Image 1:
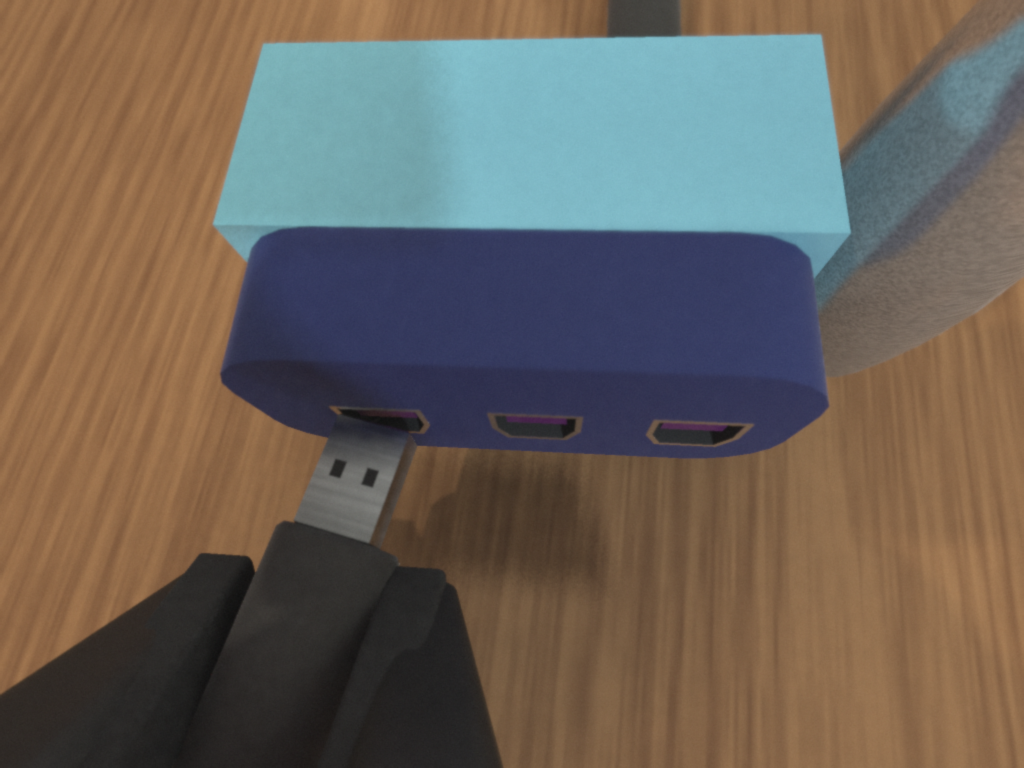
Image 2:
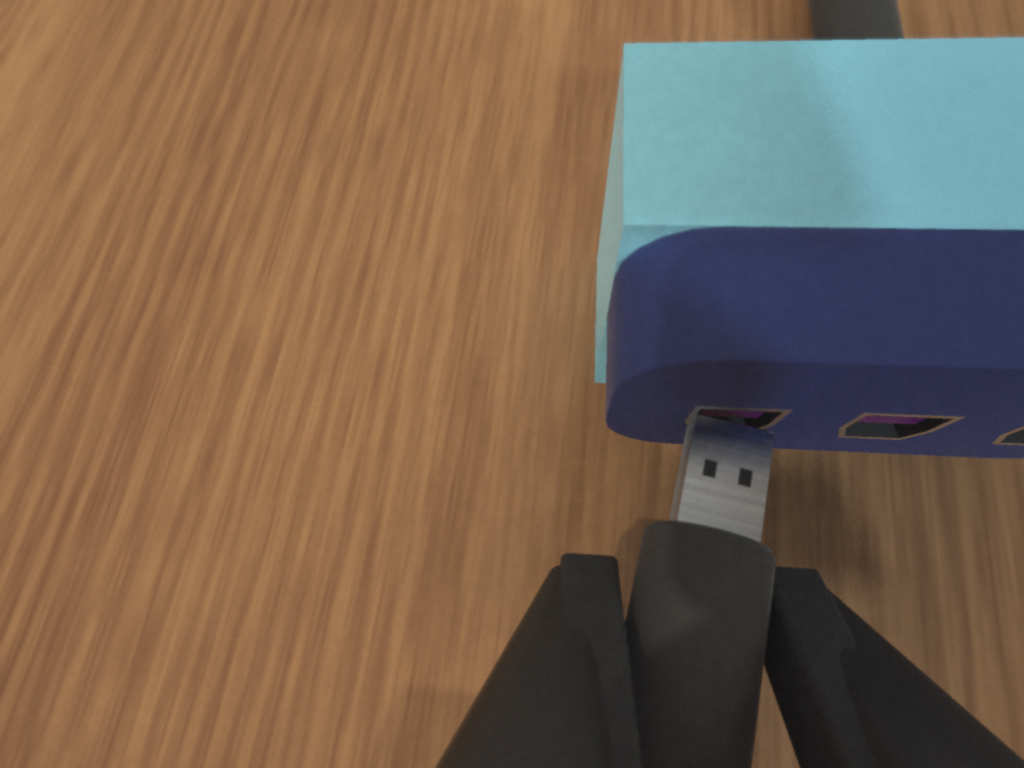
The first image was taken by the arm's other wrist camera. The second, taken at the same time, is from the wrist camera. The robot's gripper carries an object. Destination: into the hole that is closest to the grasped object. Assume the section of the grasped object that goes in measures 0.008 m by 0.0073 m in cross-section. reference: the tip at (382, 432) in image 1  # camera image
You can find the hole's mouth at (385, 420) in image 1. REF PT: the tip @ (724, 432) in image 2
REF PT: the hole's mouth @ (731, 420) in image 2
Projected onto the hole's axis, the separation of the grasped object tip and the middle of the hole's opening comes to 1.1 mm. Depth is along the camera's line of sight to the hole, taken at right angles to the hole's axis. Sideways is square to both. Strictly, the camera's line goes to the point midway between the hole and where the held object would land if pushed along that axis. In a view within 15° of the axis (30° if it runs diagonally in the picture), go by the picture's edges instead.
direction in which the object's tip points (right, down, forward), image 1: [0.28, -0.89, 0.35]
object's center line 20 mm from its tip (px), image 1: (310, 619)
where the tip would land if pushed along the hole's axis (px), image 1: (384, 423)
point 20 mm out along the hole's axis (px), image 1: (357, 616)
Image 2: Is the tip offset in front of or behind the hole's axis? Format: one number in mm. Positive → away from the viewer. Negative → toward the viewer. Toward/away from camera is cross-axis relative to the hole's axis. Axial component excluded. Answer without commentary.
0.9
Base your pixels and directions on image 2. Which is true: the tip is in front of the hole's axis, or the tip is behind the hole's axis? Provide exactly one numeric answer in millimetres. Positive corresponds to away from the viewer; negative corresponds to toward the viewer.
0.9
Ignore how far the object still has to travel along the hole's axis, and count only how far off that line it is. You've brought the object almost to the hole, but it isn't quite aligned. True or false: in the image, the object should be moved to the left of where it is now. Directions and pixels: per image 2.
False
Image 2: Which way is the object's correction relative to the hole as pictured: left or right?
Right
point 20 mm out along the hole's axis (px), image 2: (743, 616)
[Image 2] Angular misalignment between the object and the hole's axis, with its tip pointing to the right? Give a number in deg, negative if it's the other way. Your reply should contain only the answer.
11
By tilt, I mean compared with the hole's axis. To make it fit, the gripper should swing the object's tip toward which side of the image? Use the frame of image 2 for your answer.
Left
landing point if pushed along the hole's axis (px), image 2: (724, 423)
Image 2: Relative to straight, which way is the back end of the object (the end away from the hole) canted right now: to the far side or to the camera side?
Camera side
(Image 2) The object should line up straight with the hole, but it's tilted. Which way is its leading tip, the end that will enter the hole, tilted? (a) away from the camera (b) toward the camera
a
